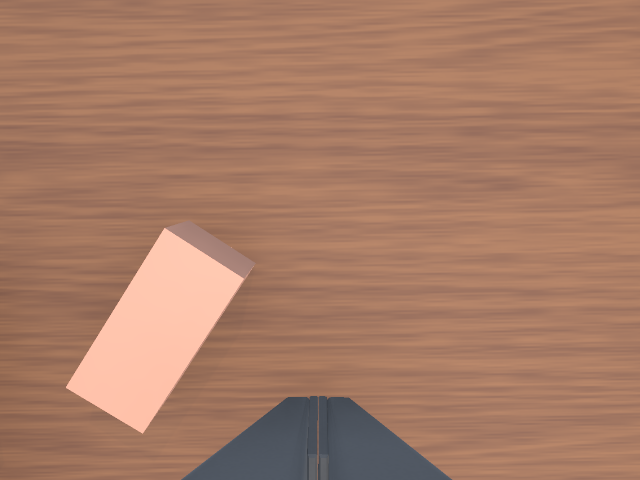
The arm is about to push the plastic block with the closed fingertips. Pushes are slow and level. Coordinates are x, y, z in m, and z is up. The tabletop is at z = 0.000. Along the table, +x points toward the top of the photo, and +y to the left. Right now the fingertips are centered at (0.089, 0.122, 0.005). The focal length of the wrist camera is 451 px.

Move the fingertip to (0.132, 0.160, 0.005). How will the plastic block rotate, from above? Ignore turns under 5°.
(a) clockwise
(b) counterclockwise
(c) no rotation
b
